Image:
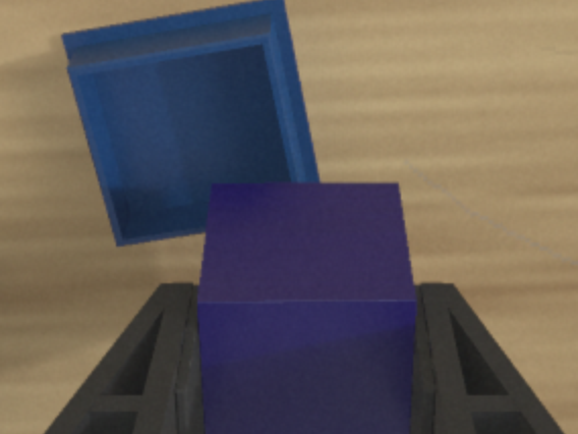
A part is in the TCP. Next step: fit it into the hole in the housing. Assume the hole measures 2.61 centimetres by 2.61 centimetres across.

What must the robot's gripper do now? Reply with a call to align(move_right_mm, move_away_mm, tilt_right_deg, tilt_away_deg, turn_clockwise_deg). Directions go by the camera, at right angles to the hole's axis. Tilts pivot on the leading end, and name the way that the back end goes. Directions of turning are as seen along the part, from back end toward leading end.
align(-18.0, -11.5, -1, -4, -10)
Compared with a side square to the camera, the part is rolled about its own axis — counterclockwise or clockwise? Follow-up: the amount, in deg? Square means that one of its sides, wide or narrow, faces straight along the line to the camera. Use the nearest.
0°
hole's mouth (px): (190, 145)
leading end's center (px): (305, 260)
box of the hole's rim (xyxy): [76, 43, 297, 239]
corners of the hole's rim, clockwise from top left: (76, 75), (262, 43), (297, 211), (122, 239)
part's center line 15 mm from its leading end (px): (306, 325)
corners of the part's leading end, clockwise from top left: (211, 182), (398, 181), (392, 331), (218, 333)
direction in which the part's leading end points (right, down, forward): [-0.02, -0.47, 0.88]
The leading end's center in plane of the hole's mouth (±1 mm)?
no
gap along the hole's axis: 8 mm
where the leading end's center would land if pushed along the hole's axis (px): (306, 231)
